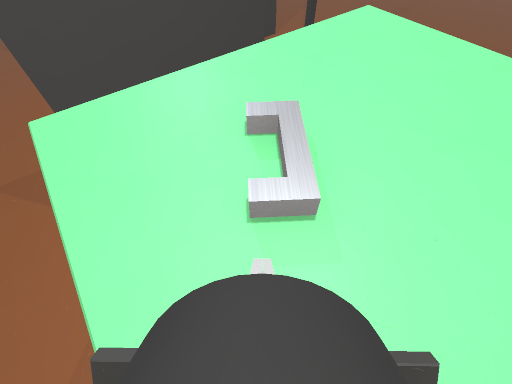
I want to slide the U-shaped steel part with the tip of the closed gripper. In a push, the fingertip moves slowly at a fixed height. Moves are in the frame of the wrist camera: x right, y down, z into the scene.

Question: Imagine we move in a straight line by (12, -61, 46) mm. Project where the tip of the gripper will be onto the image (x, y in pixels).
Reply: (275, 174)

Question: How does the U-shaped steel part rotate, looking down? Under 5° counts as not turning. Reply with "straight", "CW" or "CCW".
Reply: straight

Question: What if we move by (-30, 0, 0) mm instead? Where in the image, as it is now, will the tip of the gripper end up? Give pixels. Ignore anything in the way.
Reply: (215, 265)
